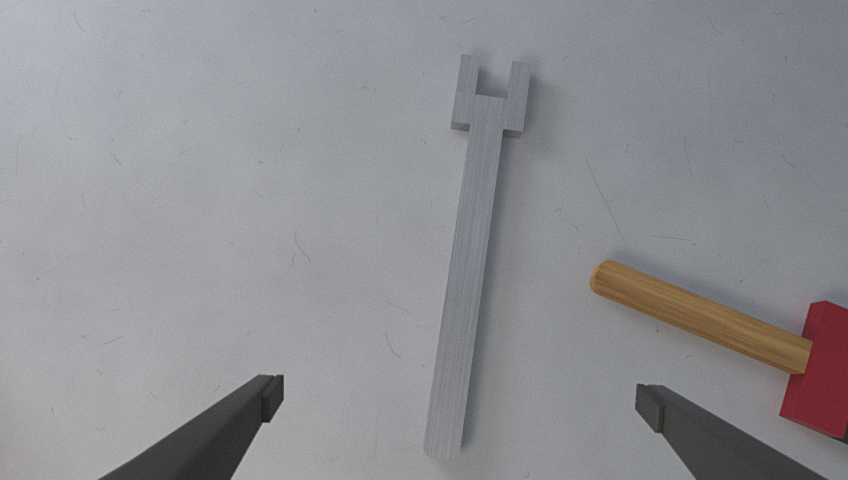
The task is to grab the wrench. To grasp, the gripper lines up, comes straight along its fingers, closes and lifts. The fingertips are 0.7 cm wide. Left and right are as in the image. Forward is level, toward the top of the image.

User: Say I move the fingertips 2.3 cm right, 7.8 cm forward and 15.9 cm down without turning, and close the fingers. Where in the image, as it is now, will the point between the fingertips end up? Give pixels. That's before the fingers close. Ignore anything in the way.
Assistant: (482, 241)

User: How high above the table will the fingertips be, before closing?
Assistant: 0.4 cm

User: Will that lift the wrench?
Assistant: Yes
